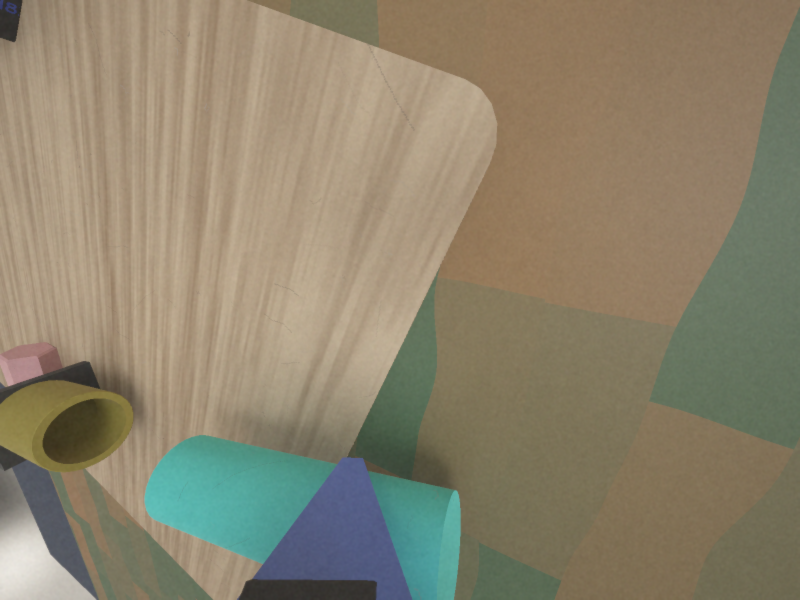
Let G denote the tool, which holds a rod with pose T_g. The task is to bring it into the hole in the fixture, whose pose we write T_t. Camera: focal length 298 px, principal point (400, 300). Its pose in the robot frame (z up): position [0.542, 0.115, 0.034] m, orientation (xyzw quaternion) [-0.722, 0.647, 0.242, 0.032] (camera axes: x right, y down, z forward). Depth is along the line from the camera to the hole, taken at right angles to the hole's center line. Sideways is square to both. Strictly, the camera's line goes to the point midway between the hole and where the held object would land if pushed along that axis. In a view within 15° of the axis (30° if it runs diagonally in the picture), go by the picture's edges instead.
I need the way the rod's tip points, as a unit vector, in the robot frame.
[-0.17, 0.99, 0.05]
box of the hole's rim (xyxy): [42, 398, 125, 463]
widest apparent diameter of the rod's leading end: 101 px
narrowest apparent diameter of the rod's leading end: 59 px
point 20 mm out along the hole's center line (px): (107, 437)
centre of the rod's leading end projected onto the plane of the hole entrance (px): (92, 439)
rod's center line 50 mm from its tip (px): (282, 504)
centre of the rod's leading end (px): (188, 476)
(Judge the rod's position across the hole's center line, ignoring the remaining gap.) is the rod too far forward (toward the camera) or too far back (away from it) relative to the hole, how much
too far back, 4.8 mm
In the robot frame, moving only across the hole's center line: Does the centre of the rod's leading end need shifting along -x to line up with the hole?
no
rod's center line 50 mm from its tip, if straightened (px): (277, 510)
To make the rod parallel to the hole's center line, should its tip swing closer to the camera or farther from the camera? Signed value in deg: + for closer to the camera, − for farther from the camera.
-1
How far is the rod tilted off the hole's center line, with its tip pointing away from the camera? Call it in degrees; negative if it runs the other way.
-1
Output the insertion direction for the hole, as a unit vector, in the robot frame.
[-0.16, 0.99, 0.00]
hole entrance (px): (88, 430)
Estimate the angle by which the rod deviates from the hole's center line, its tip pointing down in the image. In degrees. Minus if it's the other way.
2
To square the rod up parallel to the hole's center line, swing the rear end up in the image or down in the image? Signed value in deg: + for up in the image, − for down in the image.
-2
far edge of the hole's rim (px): (116, 440)
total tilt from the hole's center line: 3 deg
